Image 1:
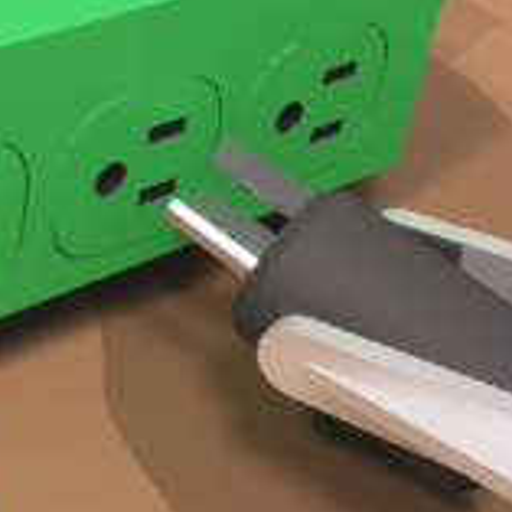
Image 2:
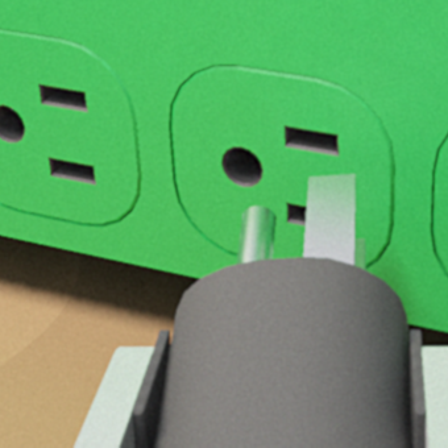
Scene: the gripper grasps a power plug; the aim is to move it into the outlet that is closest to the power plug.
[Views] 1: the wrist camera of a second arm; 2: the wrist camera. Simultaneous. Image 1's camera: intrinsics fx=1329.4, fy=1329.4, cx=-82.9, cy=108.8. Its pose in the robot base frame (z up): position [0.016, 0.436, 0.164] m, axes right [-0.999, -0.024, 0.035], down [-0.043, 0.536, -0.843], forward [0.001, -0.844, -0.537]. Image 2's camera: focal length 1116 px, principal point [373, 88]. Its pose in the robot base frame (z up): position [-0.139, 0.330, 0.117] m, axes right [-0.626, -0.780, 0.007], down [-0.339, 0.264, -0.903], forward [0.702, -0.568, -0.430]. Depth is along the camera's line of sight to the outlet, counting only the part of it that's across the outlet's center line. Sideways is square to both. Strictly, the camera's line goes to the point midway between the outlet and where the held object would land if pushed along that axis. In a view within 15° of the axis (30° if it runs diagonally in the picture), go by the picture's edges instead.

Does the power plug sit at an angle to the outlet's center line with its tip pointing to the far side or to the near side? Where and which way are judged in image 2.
near side

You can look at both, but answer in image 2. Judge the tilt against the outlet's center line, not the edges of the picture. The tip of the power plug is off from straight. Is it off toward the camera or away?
toward

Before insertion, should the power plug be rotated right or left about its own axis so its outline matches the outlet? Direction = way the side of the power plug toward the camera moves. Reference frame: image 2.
right

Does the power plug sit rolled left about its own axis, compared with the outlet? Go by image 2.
yes

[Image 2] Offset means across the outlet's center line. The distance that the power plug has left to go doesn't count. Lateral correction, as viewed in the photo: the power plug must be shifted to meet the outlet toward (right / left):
Left

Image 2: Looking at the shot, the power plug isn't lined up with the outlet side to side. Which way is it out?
Right

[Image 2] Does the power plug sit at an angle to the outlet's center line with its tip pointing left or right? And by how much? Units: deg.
left, 24 deg
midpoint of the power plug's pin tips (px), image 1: [189, 187]
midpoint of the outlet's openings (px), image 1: [138, 170]
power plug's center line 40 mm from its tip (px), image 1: [397, 338]
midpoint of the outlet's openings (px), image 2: [279, 173]
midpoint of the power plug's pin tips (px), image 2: [301, 212]
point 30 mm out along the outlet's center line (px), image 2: [181, 289]
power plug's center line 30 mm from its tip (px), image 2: [288, 396]
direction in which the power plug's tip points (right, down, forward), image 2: [0.00, -0.64, 0.77]
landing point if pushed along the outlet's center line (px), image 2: [318, 190]
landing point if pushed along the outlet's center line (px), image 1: [165, 168]
